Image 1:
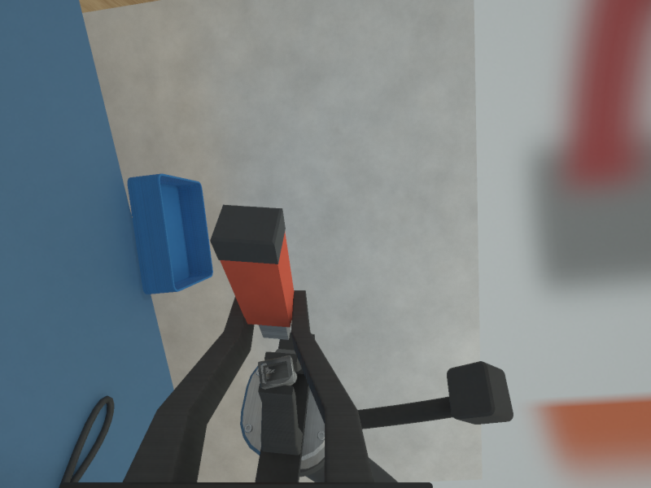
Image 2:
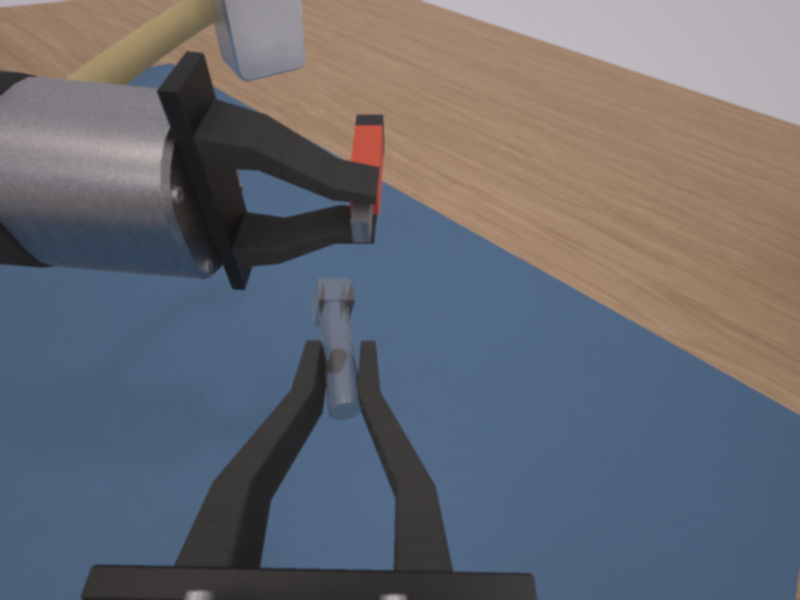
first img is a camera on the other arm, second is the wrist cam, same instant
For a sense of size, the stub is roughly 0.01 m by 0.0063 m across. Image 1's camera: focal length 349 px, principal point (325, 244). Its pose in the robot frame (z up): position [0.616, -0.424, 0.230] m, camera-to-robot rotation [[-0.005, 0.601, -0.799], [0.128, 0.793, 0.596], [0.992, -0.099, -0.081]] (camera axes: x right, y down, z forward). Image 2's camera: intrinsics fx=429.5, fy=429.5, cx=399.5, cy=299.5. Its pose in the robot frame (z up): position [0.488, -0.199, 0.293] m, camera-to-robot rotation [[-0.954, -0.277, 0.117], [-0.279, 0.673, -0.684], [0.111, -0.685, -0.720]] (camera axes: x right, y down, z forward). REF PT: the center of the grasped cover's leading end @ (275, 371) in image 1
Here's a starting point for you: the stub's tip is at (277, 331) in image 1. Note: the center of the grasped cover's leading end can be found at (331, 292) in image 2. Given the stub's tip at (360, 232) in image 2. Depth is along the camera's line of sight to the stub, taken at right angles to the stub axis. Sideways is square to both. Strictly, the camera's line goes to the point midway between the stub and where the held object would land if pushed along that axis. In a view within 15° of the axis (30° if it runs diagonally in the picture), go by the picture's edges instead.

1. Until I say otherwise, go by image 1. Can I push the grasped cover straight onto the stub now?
Not yet. Tilt the grasped cover's rear end 4° left and 11° towards the camera, pivoting on its leading end. Roll it 16° counterclockwise, as seen from its rear end. Move the grasped cover 6 mm right and 6 mm away from the camera. Then slide it straight on.
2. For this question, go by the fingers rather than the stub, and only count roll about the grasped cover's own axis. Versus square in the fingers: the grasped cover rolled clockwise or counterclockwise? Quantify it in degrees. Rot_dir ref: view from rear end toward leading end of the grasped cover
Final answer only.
Clockwise, 17°
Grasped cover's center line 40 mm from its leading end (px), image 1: (284, 378)
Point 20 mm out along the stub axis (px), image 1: (282, 349)
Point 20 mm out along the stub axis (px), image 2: (356, 275)
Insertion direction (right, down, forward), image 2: [0.02, -0.80, 0.60]
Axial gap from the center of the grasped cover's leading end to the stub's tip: 25 mm
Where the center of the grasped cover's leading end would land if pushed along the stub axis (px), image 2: (339, 236)
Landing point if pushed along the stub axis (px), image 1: (268, 350)
